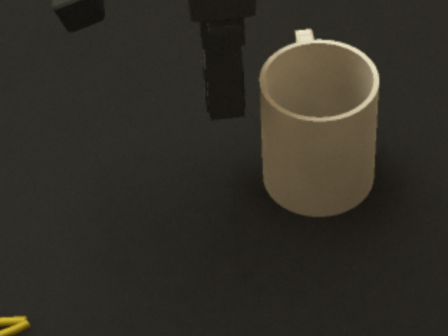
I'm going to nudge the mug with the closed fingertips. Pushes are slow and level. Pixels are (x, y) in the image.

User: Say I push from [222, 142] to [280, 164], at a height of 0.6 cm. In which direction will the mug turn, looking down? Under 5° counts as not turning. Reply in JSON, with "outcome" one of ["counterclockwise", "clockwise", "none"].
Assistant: {"outcome": "counterclockwise"}
